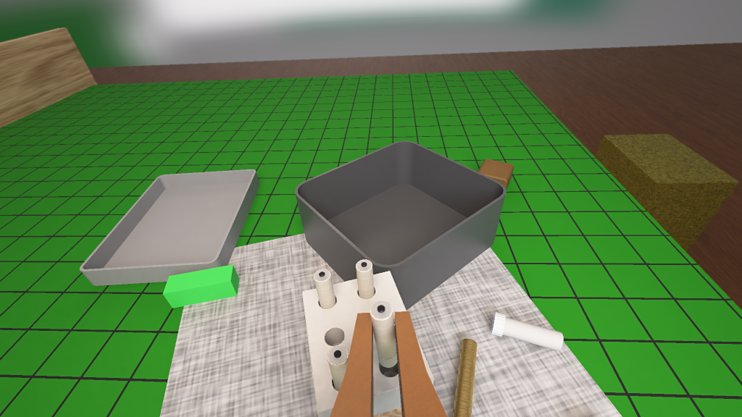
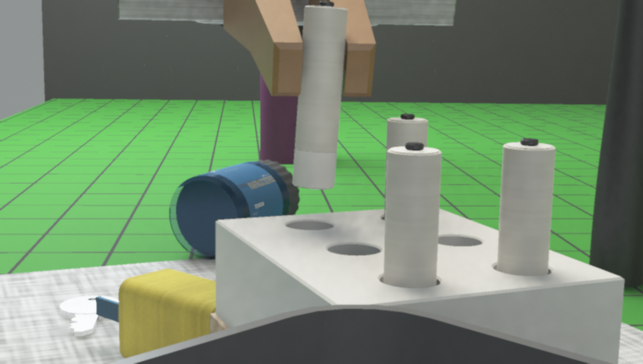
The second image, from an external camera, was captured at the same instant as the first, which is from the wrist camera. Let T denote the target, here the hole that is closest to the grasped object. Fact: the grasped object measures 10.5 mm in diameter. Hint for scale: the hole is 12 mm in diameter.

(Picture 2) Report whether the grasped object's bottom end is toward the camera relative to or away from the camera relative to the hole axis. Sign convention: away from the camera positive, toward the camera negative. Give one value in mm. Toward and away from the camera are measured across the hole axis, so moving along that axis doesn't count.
0.8
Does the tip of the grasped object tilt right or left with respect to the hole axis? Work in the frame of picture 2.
left
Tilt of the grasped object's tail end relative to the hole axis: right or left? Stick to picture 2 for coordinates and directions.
right
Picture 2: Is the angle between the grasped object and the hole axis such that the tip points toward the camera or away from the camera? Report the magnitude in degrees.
toward, 1°
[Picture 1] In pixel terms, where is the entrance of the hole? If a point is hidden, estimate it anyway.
(390, 365)
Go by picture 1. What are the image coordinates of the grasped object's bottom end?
(388, 358)
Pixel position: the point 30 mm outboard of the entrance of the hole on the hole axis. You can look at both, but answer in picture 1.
(389, 335)
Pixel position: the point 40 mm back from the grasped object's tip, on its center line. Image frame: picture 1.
(382, 314)
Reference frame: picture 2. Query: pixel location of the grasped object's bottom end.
(313, 186)
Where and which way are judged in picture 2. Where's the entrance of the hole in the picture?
(309, 224)
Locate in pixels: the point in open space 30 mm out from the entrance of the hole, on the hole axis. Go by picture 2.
(311, 104)
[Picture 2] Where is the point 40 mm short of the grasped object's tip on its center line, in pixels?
(325, 23)
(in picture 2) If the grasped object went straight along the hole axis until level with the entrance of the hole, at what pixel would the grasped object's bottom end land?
(312, 223)
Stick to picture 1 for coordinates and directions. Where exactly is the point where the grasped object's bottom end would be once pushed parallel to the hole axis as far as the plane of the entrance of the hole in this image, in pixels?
(388, 367)
